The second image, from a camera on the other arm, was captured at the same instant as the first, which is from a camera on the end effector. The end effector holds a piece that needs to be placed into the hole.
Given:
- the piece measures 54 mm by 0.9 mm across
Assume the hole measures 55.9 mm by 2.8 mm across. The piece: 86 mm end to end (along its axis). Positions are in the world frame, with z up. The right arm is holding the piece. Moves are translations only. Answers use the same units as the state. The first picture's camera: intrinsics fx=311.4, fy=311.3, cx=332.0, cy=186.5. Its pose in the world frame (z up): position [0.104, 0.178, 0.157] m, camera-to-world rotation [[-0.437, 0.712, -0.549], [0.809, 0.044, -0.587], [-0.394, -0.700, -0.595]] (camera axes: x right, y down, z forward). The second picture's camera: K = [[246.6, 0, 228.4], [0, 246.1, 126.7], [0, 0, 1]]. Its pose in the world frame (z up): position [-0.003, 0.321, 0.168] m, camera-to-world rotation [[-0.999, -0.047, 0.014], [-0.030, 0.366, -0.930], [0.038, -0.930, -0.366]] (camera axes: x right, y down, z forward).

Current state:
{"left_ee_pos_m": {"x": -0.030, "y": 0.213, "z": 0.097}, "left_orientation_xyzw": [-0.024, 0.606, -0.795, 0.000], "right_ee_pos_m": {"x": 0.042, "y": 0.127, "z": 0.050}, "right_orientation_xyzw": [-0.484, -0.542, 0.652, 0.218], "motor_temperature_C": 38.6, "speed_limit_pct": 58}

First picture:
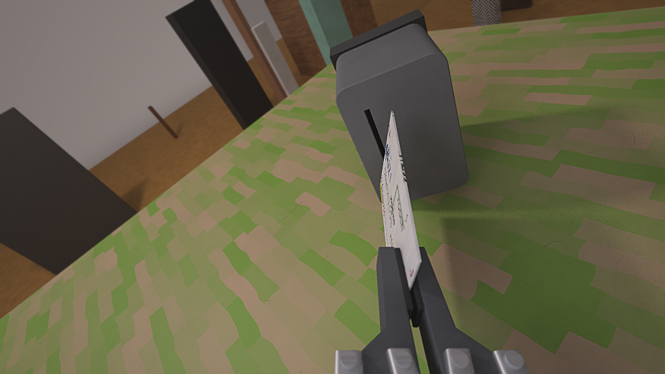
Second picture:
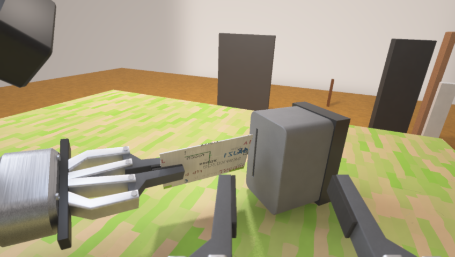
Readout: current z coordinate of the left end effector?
0.097
